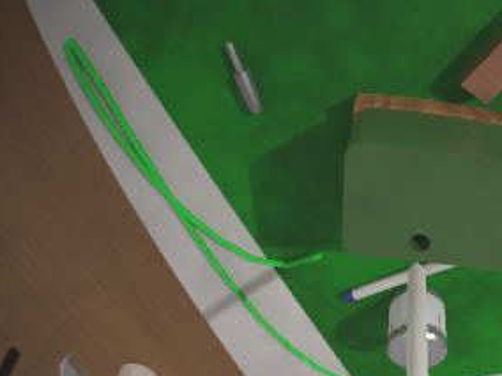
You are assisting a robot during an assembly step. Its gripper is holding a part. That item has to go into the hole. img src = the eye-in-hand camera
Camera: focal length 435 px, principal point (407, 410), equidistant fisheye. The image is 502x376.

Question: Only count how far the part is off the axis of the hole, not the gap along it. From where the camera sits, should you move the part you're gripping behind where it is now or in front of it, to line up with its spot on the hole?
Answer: In front

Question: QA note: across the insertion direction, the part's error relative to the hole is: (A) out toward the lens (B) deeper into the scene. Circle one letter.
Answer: B

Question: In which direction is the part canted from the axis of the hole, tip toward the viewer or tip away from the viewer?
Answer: Away

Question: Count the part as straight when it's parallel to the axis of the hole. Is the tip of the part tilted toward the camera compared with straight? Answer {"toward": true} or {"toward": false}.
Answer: {"toward": false}

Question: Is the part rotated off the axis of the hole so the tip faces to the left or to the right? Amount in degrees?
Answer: 0°

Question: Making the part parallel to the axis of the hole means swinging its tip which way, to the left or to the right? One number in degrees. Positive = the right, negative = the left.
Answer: 0

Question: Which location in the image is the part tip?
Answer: (416, 263)

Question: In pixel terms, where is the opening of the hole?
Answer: (419, 243)

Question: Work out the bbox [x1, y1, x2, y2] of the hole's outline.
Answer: [408, 234, 430, 251]

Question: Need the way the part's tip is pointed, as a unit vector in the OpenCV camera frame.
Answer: [0.01, -0.84, 0.55]

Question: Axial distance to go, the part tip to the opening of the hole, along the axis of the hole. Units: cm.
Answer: 0.3 cm

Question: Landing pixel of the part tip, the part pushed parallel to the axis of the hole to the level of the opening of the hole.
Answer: (416, 259)

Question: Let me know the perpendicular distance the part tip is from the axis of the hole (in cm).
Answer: 1.0 cm

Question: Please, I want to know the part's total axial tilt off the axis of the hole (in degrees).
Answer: 2°
